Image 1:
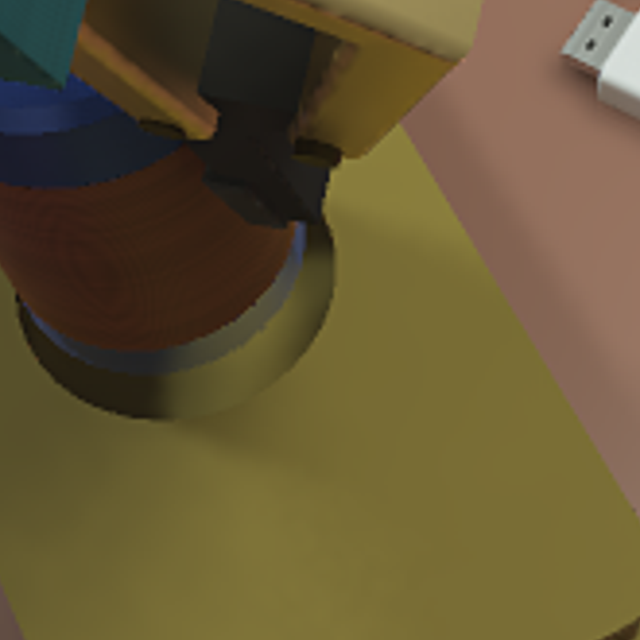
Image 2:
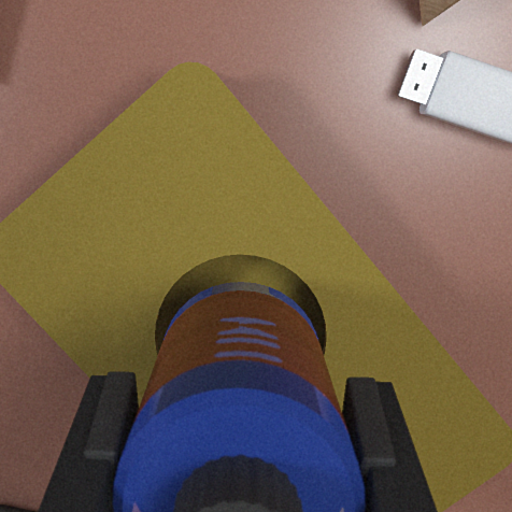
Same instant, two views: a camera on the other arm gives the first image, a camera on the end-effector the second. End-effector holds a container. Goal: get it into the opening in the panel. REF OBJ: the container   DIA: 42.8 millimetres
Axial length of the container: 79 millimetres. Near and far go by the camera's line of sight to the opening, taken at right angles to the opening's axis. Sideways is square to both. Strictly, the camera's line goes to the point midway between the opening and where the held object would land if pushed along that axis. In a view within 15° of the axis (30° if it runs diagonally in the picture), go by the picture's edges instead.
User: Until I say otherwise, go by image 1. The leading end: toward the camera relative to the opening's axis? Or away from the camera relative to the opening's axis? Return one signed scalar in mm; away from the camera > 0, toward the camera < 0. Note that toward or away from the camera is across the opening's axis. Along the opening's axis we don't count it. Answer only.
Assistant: -1

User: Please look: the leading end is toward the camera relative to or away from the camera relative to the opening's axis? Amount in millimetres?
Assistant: Toward, 1 mm

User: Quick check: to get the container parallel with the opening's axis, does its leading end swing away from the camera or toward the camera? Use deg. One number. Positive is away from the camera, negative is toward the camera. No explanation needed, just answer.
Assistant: 0
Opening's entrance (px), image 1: (176, 273)
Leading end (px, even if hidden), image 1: (163, 251)
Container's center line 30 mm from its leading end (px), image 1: (116, 141)
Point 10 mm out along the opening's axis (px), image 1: (163, 242)
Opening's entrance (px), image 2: (240, 338)
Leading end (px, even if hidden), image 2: (241, 354)
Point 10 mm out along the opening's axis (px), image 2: (240, 351)
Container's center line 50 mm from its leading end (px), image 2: (239, 456)
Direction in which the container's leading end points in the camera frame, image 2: [0.02, -0.20, 0.98]
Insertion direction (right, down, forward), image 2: [0.02, -0.20, 0.98]
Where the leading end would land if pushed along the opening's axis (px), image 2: (241, 342)
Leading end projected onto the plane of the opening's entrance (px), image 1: (176, 281)
